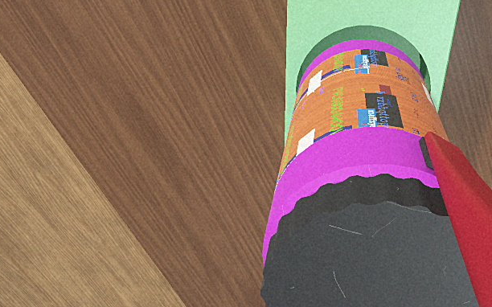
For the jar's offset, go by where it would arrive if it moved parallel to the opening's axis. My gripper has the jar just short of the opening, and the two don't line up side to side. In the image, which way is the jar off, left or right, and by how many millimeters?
Left, 1.1 mm

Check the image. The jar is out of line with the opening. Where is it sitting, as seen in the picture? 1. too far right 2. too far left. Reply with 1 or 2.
2

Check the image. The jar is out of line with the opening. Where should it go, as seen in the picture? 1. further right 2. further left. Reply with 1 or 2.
1

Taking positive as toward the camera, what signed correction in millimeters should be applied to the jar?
+1.5 mm
